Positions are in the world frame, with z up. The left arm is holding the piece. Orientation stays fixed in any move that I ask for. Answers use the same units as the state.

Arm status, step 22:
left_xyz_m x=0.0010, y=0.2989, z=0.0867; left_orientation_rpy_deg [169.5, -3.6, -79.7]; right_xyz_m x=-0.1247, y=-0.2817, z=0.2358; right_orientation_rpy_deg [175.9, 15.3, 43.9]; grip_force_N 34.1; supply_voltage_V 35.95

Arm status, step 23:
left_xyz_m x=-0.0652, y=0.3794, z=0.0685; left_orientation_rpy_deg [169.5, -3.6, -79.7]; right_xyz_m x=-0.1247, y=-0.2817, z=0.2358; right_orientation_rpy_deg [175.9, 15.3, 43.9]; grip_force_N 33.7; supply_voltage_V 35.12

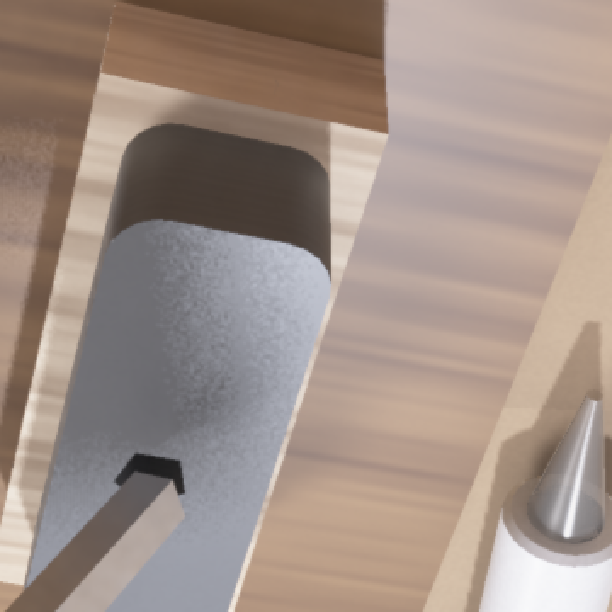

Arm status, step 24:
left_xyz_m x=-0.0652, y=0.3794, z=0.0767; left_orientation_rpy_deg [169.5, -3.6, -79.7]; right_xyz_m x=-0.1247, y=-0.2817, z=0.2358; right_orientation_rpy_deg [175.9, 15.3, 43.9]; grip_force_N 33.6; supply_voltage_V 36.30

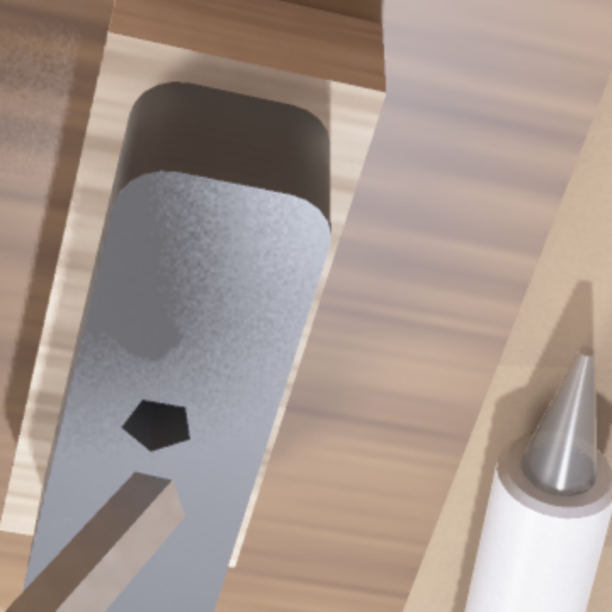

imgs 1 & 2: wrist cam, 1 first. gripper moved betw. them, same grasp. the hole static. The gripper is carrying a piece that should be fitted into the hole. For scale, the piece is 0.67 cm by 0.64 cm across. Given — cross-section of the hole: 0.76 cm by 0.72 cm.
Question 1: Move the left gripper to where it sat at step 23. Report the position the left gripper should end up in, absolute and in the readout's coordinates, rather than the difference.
x=-0.0652, y=0.3794, z=0.0685
